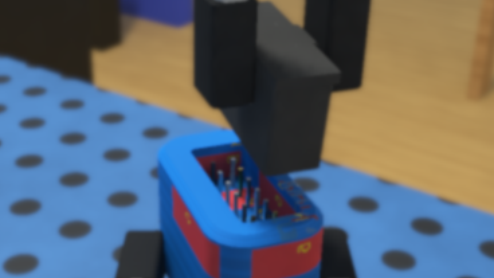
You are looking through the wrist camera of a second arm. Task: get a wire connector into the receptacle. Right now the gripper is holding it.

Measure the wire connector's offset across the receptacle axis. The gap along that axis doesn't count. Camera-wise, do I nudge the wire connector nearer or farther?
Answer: nearer

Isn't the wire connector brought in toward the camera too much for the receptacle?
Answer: No

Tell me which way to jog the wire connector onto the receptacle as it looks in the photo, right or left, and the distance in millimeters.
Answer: Left, 3.4 millimeters

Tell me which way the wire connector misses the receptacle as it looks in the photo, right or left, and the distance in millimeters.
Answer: Right, 3.4 millimeters

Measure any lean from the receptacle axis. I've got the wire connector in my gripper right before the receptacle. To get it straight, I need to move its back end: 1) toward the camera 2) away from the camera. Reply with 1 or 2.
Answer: 2

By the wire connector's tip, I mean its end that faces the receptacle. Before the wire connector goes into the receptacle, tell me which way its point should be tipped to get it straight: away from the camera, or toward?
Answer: Toward

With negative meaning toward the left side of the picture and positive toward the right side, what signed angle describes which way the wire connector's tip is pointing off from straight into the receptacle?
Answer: -4°

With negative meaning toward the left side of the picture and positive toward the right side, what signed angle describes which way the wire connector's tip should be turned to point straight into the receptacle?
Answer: +4°

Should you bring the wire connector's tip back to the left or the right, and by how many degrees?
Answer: The right, 4°
